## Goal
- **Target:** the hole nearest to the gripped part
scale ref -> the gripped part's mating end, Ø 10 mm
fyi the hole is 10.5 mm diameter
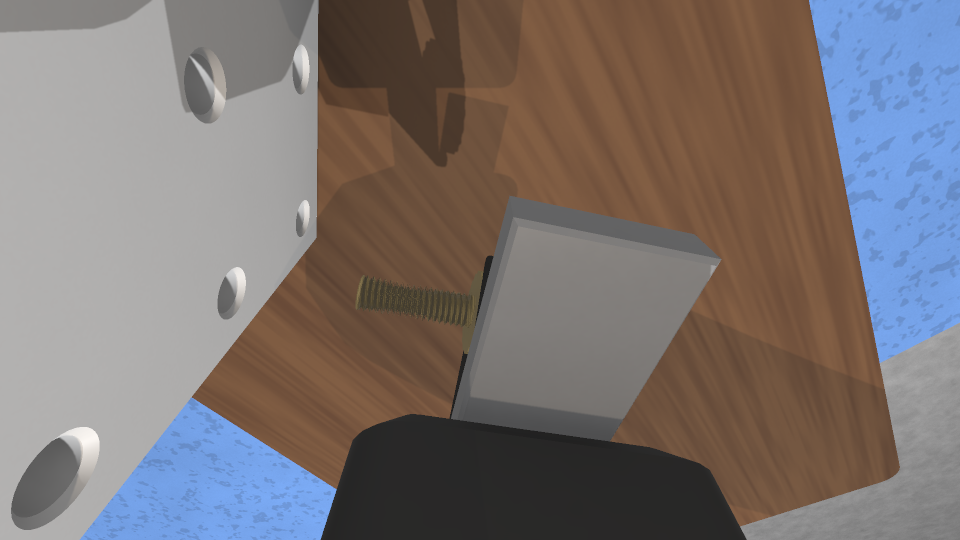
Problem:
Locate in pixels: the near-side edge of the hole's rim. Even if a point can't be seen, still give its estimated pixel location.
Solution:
(221,292)
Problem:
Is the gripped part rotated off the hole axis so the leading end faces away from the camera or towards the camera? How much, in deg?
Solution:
Towards, 3°
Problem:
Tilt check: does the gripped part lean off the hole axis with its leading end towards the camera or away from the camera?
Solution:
Towards
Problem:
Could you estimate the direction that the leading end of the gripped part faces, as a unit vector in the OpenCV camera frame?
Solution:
[-0.97, -0.19, -0.18]
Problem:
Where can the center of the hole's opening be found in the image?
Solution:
(232,293)
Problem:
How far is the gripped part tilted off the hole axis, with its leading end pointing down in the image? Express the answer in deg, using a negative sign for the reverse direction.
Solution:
0
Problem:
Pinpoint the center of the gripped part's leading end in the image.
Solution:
(359,292)
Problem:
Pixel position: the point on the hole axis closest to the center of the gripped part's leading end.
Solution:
(351,312)
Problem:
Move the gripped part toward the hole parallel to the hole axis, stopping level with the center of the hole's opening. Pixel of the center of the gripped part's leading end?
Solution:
(248,273)
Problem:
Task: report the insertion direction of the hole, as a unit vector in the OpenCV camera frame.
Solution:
[-0.98, -0.18, -0.13]
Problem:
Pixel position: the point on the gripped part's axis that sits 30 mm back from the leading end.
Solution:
(466,310)
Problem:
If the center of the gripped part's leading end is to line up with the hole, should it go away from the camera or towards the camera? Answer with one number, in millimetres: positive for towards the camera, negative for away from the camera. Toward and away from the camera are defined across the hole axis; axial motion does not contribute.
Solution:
5.8
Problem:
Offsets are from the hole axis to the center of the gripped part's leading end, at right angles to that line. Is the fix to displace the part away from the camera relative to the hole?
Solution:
No
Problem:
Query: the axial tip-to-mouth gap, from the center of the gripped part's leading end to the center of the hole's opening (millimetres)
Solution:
28.7 mm
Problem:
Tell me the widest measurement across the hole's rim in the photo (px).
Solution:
43 px
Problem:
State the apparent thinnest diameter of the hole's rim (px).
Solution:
20 px
